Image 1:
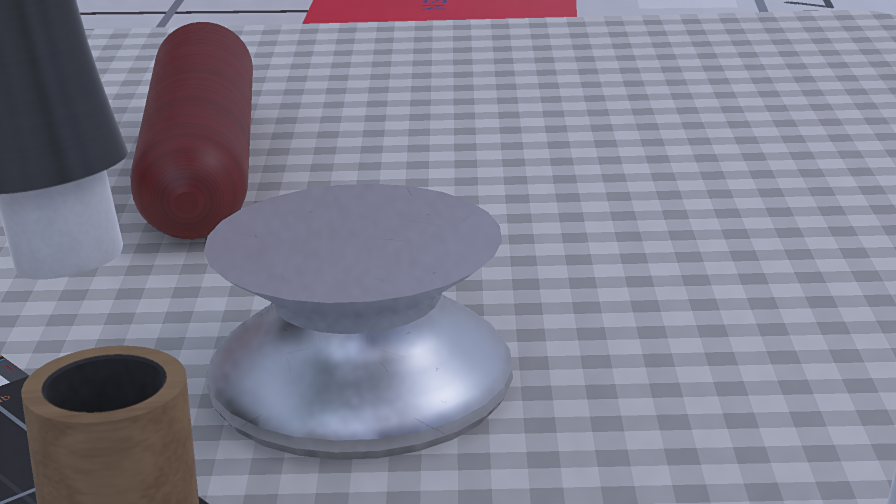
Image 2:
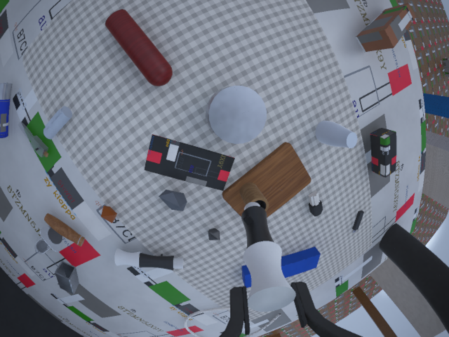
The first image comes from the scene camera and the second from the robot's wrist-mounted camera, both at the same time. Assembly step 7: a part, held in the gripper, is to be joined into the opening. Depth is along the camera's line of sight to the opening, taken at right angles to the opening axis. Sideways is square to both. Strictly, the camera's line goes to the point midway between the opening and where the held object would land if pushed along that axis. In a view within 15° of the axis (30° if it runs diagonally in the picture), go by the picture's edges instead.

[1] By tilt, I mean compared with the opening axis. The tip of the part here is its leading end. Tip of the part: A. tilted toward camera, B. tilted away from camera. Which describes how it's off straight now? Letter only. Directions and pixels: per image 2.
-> B
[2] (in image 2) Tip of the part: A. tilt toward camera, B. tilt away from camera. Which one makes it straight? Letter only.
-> A
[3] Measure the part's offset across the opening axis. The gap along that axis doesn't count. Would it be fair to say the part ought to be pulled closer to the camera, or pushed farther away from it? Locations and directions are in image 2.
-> pushed
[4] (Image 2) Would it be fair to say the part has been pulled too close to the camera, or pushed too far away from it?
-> pulled
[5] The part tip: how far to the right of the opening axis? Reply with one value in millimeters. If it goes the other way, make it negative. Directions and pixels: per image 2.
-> -5.3
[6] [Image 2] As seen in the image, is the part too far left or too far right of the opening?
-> Too far left
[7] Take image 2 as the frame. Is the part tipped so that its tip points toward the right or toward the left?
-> Its tip points toward the right.
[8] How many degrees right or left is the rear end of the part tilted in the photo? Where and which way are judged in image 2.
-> 8° left.
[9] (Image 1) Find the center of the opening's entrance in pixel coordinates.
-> (104, 382)
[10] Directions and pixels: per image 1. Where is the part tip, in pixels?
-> (70, 260)
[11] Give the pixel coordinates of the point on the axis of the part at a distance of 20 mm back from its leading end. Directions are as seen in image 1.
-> (32, 107)
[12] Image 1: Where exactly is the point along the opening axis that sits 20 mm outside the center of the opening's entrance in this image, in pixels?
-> (86, 232)
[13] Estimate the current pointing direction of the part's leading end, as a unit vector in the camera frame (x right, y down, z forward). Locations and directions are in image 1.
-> [0.16, 0.94, 0.32]
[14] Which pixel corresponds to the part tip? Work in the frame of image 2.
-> (252, 208)
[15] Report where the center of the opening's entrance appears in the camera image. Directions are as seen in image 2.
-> (258, 207)
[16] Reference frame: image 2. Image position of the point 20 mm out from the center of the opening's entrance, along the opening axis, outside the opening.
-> (265, 219)
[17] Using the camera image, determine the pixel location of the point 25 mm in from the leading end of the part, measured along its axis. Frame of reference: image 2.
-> (256, 226)
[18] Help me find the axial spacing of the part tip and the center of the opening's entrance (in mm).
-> 11.8
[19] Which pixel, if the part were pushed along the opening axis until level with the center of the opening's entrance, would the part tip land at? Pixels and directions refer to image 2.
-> (248, 202)
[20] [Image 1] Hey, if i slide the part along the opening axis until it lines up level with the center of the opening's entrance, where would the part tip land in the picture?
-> (80, 344)
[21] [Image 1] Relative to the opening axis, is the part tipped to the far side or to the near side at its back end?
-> far side
